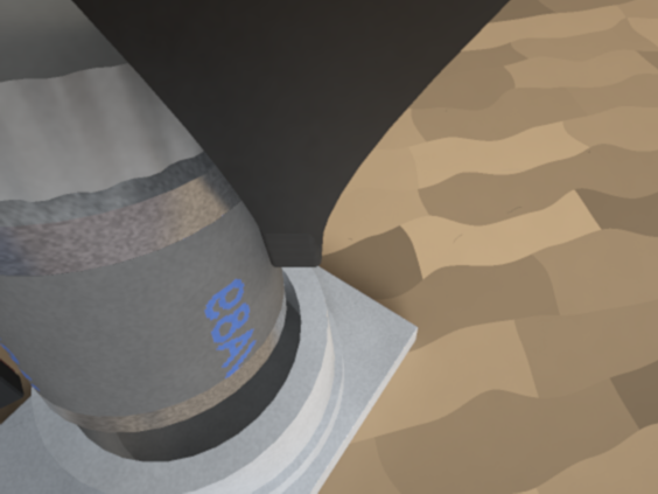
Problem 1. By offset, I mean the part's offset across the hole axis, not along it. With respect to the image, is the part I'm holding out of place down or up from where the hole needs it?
down

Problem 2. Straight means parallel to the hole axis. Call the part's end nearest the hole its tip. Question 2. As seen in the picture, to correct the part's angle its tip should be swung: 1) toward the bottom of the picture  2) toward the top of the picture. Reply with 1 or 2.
2

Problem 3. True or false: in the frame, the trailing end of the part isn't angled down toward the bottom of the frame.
True

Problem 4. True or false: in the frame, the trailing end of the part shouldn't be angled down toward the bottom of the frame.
False

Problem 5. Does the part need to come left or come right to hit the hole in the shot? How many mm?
Left, 1 mm

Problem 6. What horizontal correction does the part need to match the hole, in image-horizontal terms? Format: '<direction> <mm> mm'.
left 1 mm
